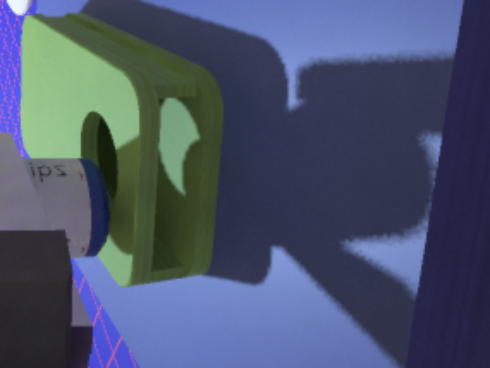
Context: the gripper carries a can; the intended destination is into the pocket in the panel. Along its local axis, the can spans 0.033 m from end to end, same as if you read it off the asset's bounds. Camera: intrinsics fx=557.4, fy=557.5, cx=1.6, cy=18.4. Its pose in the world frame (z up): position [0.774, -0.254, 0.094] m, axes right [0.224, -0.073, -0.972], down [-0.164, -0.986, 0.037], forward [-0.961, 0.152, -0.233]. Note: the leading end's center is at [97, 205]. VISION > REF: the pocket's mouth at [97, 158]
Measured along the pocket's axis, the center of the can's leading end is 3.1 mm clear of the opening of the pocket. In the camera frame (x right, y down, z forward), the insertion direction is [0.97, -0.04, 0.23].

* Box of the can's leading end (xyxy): [86, 166, 109, 246]
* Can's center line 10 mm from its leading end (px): [56, 206]
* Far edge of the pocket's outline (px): [81, 161]
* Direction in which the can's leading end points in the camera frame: [0.99, 0.02, 0.13]
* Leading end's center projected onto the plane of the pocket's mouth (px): [109, 204]
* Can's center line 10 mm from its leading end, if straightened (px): [57, 210]
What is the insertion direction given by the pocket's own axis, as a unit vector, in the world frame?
[0.00, 0.00, -1.00]
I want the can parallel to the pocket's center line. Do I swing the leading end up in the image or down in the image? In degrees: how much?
Up, 5°
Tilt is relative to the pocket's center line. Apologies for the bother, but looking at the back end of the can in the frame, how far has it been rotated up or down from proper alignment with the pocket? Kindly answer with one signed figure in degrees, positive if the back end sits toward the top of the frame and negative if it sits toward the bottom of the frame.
+5°
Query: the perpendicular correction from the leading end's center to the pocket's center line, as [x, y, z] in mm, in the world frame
[-4.5, 10.5, 0.0]
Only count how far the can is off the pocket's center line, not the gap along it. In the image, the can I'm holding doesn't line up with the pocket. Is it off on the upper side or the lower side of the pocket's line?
lower
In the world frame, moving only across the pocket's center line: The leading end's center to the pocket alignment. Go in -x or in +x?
-x
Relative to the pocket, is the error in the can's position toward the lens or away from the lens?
Toward the lens
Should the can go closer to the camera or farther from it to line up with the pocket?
Farther
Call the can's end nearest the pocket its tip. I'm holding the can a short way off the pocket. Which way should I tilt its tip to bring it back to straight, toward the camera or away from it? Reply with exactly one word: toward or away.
away
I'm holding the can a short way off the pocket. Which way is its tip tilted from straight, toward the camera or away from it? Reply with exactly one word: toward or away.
toward
